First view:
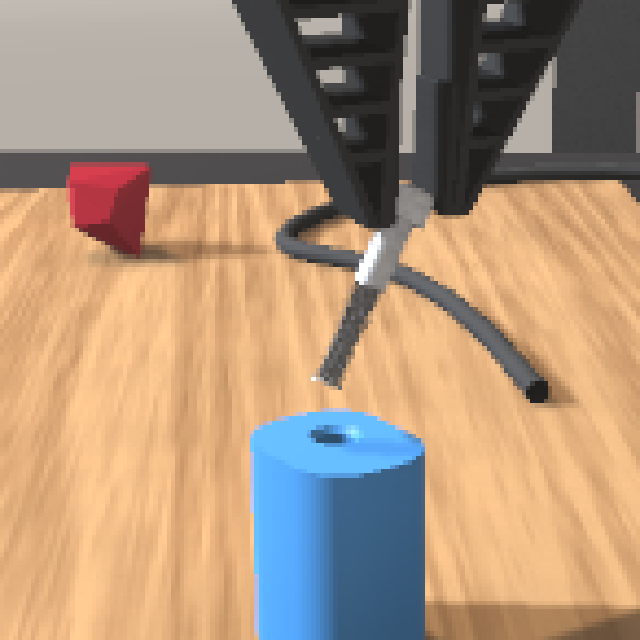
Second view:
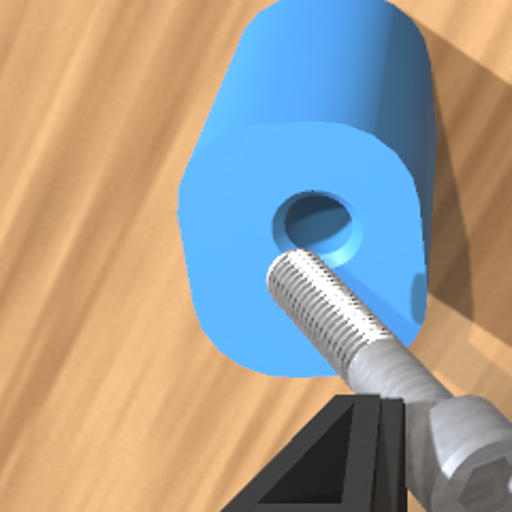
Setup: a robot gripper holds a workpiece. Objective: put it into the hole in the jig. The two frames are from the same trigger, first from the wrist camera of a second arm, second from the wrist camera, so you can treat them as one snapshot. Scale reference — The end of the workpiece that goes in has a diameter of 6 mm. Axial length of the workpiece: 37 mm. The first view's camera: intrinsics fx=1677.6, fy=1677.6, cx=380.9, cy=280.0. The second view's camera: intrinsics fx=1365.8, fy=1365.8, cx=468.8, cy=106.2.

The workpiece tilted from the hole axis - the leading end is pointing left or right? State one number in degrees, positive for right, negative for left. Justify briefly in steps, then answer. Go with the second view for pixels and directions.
Leading end at [293, 274]
30 mm back along its center line: [442, 437]
If it were straight, that would be at [245, 480]
The difference has a component of 184.8 px right
At about 12.79 px/mm, that's 184.8 / 12.79 = 14.4 mm
Its tail end leans asin(14.4 / 30) = 29° that way, so its leading end points left
Answer: -29

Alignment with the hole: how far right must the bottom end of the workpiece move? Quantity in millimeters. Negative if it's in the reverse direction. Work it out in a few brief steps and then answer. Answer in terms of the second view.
Leading end at [293, 274], hole at [317, 230]
Gap along the axis ≈ 9.5 mm
Pushed straight in, it lands at [304, 226]
Its miss has a component of 13.6 px left
Scale that way ≈ 9.73 px/mm
Offset = 13.6 / 9.73 = 1.4 mm
Answer: +1.4

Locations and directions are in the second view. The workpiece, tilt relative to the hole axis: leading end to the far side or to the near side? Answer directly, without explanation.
far side

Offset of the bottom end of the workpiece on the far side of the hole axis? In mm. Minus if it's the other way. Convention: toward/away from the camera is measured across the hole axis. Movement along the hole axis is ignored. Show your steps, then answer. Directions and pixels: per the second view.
The second view: leading end at [293, 274], hole at [317, 230]
The first view: leading end at [326, 384], hole at [335, 434]
Let g be the gap along the axis, d the offset away from the second view's camera, and s the offset to the right in the second view
s ≈ -1.4 mm
In the second view it looks 4.6 mm out along the axis: 0.51 g + 0.86 d + 0.01 s = 4.6
In the first view it looks 8.8 mm out along the axis: 0.93 g - 0.34 d + 0.1 s = 8.8
Solving: g = 9.5 mm, d = -0.3 mm
Answer: -0.3
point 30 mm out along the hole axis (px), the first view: [332, 269]
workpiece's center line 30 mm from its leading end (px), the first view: [395, 226]
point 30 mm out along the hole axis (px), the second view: [279, 410]
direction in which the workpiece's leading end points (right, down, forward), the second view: [-0.50, -0.33, 0.80]
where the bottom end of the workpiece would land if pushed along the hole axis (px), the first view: [327, 435]

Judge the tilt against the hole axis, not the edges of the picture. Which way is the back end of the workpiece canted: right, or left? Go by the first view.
It's canted right.
